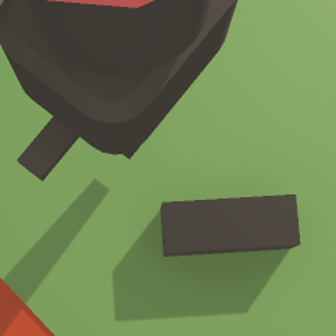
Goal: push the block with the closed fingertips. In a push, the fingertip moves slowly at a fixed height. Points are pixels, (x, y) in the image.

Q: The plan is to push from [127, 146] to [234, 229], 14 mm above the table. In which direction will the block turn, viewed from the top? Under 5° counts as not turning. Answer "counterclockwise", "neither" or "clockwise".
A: counterclockwise
